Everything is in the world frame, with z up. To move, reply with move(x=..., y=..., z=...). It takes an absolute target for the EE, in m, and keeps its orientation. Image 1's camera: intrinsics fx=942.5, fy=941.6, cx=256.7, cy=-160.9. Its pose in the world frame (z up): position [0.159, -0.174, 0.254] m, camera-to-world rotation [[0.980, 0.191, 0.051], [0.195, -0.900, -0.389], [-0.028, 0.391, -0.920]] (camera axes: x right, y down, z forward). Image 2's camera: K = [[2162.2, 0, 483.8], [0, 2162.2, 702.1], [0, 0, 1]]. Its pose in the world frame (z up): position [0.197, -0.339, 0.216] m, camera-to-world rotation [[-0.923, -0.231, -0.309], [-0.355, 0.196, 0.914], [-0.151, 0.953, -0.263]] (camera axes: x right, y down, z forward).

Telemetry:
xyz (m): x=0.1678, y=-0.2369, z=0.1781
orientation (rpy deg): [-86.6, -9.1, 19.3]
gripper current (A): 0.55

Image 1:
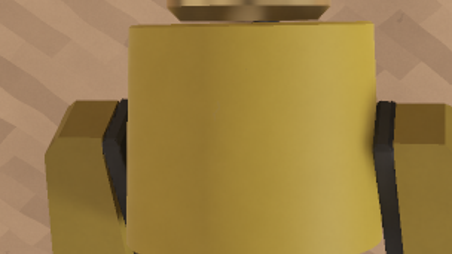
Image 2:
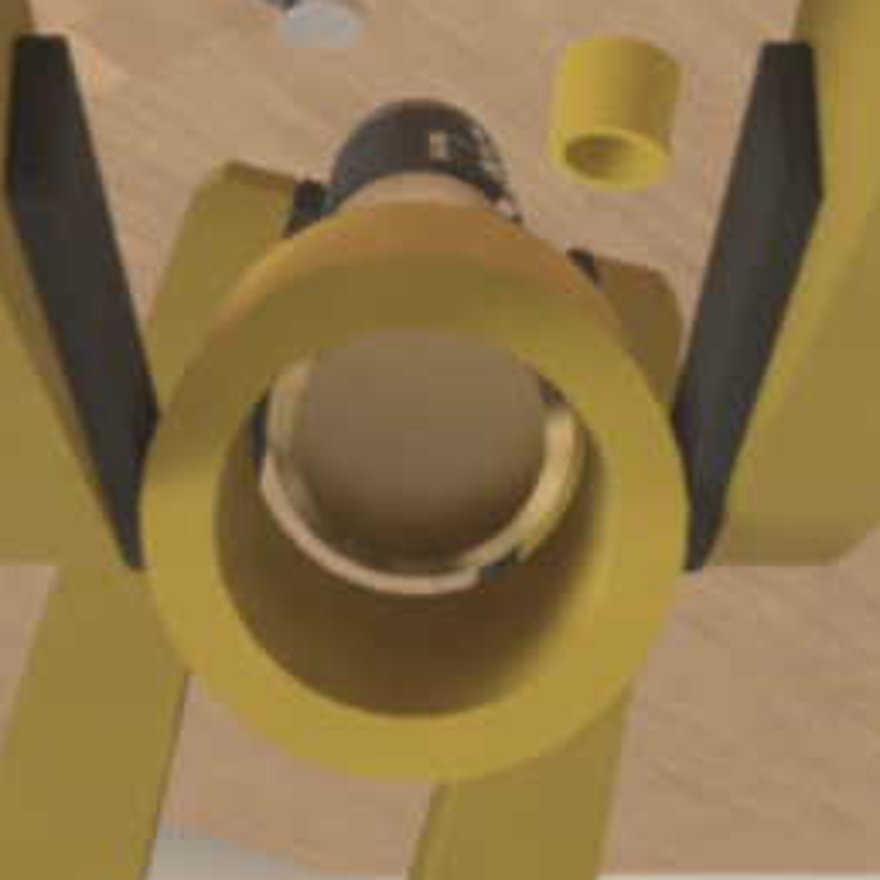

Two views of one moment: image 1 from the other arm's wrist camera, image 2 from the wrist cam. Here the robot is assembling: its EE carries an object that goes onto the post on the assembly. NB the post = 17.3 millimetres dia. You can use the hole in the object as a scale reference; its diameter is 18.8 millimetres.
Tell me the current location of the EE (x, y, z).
x=0.1678, y=-0.2369, z=0.1781
